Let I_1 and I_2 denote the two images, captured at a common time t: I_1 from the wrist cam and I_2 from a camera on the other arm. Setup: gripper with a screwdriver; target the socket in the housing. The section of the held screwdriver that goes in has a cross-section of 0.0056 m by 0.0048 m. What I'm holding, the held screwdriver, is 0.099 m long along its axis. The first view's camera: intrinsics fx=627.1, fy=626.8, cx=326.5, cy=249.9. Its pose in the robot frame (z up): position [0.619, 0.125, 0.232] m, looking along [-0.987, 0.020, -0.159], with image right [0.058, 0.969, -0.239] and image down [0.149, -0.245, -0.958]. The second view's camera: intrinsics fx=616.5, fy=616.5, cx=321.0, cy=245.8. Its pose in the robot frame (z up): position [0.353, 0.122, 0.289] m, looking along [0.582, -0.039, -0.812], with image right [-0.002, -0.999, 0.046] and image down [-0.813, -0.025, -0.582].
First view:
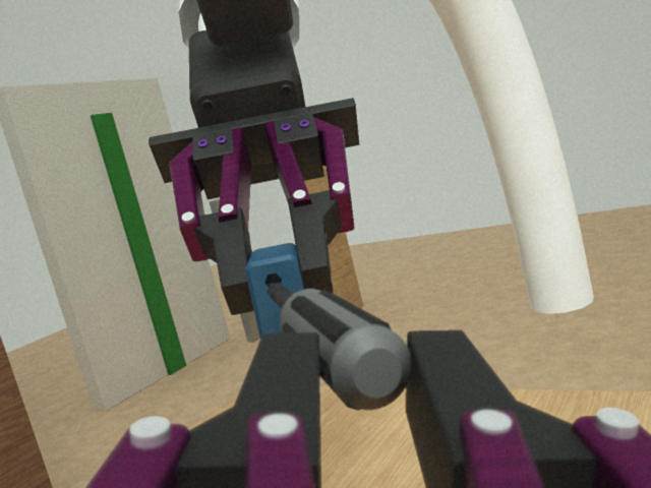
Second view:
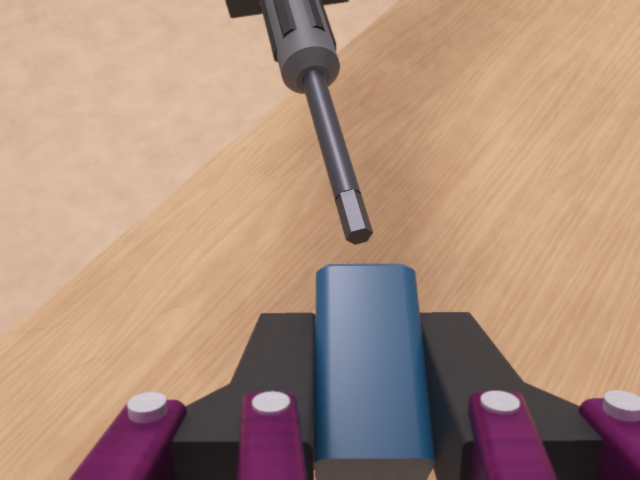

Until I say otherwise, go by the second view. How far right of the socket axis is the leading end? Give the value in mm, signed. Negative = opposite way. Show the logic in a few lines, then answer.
Leading end at [359, 237], socket at [365, 281]
Gap along the axis ≈ 10.7 mm
Pushed straight in, it lands at [362, 284]
Its miss has a component of 3.8 px left
Scale that way ≈ 5.43 px/mm
Offset = 3.8 / 5.43 = 0.7 mm
Answer: -0.7
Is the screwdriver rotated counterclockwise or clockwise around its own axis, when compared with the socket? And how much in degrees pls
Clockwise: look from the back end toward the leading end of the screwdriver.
9 degrees clockwise
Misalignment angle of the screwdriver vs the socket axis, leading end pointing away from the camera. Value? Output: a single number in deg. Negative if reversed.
2
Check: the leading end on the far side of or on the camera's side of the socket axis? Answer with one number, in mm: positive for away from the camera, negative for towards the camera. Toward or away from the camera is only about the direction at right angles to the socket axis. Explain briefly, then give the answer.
Leading end at [359, 237], socket at [365, 281]
Gap along the axis ≈ 10.7 mm
Pushed straight in, it lands at [362, 284]
Its miss has a component of 3.0 px away from the camera
Scale that way ≈ 2.82 px/mm
Offset = 3.0 / 2.82 = 1.1 mm
Answer: 1.1
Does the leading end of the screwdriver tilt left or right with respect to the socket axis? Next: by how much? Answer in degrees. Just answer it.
12 degrees right
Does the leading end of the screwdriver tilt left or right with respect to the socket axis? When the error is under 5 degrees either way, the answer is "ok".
right
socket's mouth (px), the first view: [273, 281]
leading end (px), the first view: [275, 290]
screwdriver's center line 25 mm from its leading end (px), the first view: [290, 302]
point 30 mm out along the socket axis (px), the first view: [270, 300]
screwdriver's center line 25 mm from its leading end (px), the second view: [332, 144]
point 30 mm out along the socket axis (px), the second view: [359, 160]
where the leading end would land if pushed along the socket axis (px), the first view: [275, 284]
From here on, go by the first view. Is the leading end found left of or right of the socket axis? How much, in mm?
0.8 mm right
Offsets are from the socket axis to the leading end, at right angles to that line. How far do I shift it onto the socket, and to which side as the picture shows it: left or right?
0.8 mm to the left
